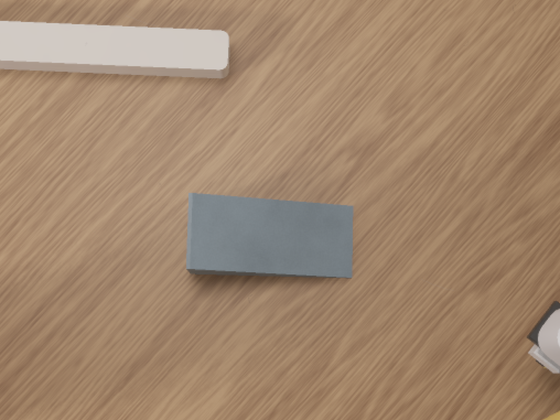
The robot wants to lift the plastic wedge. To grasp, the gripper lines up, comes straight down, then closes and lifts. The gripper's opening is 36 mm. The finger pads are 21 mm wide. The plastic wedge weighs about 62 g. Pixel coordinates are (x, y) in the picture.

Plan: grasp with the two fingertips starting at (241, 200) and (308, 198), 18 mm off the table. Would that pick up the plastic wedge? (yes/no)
no
